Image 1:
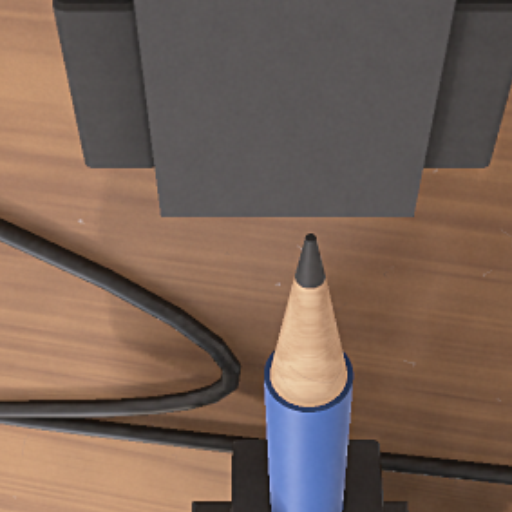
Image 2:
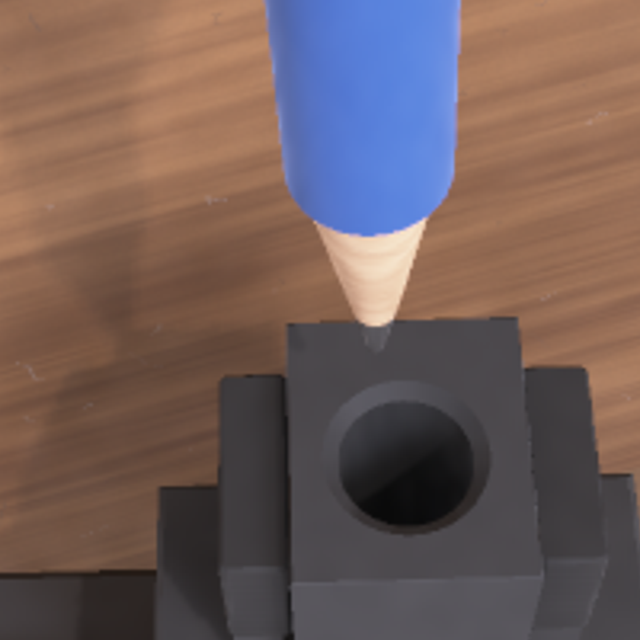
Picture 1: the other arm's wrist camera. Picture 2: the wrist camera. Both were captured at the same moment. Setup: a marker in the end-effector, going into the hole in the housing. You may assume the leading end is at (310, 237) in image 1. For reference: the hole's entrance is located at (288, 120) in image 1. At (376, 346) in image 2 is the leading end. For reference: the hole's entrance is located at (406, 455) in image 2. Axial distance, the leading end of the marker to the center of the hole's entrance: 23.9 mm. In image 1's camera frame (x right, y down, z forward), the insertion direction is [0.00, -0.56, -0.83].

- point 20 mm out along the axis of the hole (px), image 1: (285, 228)
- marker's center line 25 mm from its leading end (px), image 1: (309, 338)
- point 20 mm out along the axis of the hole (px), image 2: (411, 375)
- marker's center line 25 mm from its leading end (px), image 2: (371, 223)
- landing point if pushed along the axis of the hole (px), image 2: (373, 445)
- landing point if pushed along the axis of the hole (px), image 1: (318, 111)

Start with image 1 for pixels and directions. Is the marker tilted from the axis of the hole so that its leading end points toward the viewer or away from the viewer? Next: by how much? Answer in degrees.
1.0 degrees away

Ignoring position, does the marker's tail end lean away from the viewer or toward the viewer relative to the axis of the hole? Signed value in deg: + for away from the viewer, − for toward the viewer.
-1.0

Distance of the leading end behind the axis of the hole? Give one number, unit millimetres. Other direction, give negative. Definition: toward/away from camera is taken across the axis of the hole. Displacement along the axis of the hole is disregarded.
2

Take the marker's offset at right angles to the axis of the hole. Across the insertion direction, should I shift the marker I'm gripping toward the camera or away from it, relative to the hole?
I should shift it toward the camera.

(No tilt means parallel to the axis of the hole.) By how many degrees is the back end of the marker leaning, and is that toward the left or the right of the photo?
1.8°, toward the right.

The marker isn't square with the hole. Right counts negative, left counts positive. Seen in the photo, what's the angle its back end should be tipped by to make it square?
1.8°

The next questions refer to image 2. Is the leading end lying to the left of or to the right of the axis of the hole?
left

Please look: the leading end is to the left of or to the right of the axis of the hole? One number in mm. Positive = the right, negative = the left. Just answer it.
-4
